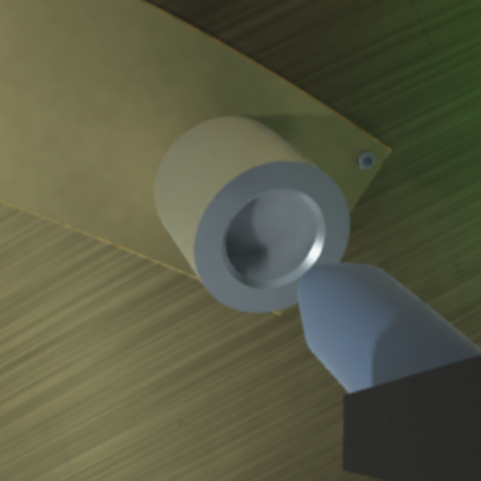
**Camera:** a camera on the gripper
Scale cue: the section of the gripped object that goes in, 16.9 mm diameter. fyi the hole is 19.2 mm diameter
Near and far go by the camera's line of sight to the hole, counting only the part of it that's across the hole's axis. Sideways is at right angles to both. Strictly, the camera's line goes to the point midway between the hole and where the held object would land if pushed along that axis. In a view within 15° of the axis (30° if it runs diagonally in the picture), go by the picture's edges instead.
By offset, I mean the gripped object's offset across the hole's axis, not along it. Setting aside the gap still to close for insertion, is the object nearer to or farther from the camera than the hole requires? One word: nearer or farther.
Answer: nearer
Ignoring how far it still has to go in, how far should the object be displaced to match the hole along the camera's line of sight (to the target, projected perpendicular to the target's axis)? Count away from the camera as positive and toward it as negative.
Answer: +4.3 mm
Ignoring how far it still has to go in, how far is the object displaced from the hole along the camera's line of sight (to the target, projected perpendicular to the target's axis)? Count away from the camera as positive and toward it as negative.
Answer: -4.3 mm
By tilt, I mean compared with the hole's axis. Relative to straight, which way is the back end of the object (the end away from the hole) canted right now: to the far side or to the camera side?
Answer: Camera side
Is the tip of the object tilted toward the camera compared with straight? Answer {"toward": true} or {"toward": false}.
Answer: {"toward": false}
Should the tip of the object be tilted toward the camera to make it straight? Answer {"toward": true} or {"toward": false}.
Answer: {"toward": true}
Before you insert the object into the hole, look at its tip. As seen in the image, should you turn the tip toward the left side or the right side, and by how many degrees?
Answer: The right side, 5 degrees
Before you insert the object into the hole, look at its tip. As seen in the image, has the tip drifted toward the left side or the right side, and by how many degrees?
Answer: The left side, 5 degrees
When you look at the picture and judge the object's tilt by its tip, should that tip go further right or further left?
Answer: The tip should go further right.
